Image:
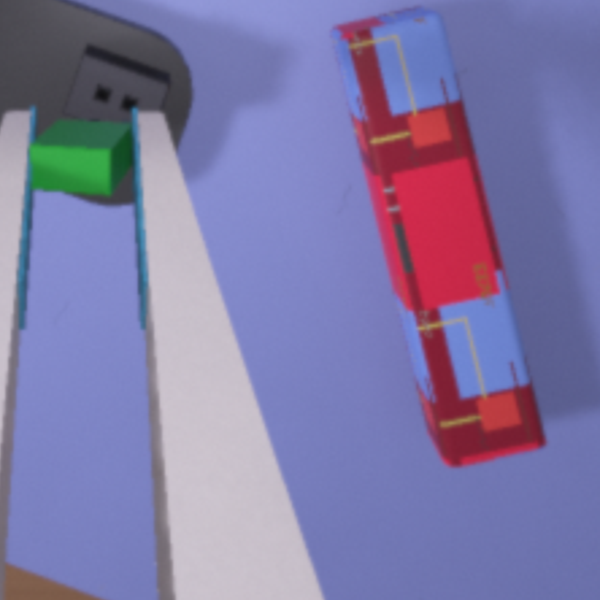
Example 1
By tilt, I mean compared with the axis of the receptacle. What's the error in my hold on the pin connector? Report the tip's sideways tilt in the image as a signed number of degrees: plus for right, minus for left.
9.4°

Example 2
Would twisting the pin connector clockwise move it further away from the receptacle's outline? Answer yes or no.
No

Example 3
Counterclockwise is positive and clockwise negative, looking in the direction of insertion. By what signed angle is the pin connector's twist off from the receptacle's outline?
+19.1°

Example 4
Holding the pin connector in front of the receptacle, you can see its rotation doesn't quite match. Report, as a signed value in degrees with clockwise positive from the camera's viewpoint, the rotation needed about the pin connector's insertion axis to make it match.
+19.1 degrees
